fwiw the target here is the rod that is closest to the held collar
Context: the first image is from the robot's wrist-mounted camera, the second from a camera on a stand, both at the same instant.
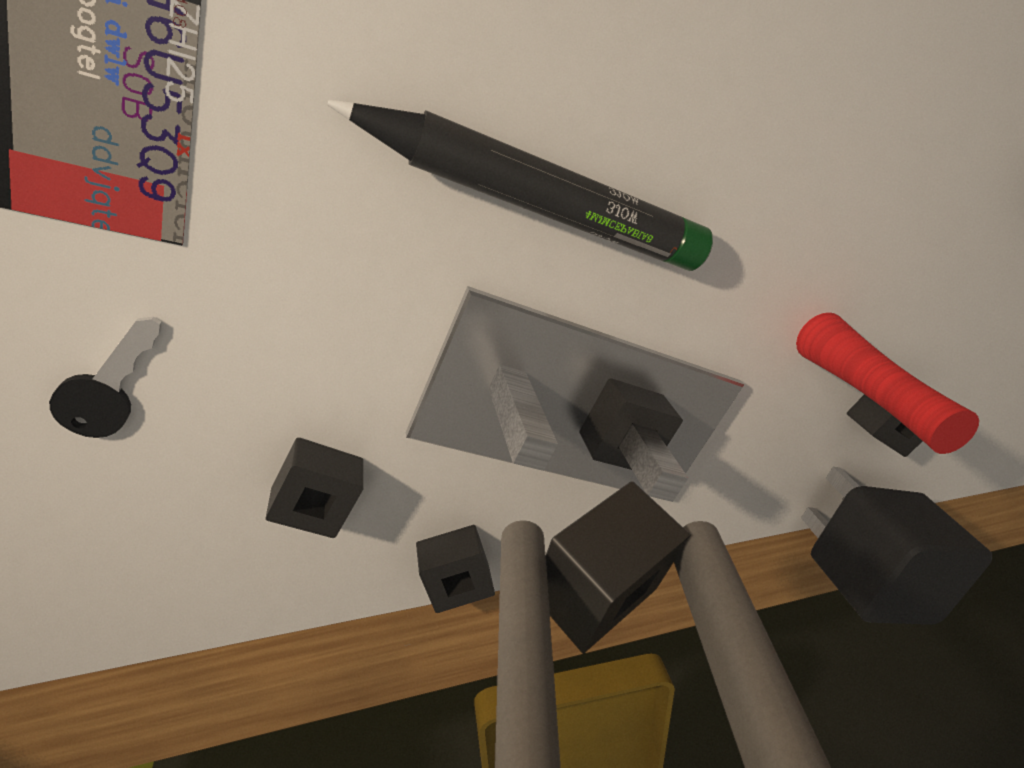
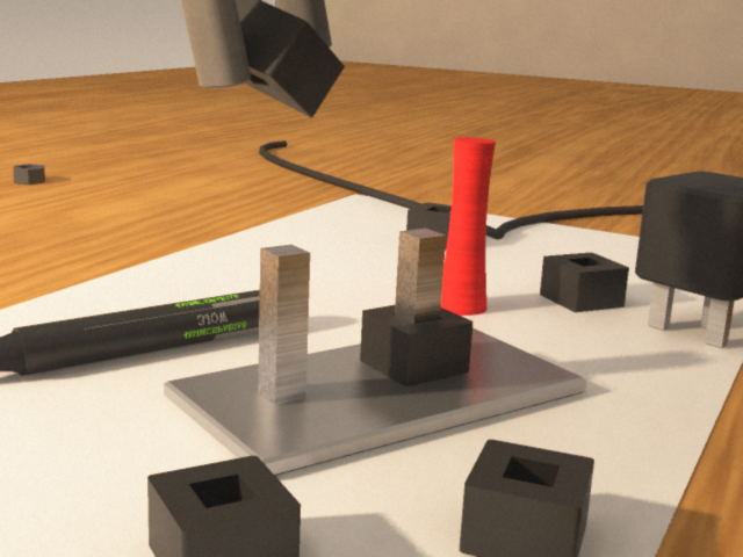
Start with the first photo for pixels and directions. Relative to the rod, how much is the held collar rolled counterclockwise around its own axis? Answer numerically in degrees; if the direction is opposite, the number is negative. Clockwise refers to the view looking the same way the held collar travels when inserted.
23

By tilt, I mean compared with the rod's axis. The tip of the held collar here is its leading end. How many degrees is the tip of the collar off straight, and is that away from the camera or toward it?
27°, toward the camera

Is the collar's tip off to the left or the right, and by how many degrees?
The left, 22°

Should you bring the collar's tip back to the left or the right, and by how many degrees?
The right, 22°

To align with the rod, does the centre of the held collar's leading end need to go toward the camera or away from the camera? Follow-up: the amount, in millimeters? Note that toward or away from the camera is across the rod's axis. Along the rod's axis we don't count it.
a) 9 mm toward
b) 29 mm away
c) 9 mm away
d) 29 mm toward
c

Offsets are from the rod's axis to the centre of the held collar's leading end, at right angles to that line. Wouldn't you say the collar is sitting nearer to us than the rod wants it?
Yes
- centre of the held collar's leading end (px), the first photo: (581, 538)
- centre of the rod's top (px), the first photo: (535, 453)
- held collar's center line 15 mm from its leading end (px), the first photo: (634, 593)
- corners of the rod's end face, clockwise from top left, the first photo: (527, 436), (558, 444), (543, 470), (513, 463)
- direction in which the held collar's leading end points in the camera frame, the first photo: [-0.64, -0.60, 0.47]
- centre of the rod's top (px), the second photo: (285, 250)
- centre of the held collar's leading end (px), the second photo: (258, 81)
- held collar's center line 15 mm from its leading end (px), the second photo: (291, 31)
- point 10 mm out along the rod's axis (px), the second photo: (286, 212)
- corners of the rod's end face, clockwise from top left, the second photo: (260, 248), (291, 244), (310, 252), (278, 256)
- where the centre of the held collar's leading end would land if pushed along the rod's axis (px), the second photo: (256, 244)
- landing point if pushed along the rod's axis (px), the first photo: (535, 426)

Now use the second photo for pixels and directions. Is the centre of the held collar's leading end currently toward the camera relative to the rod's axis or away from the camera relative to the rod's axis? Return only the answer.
away

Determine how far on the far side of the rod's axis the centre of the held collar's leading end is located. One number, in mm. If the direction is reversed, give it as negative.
5

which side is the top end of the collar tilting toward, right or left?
right

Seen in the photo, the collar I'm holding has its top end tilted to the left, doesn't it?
No
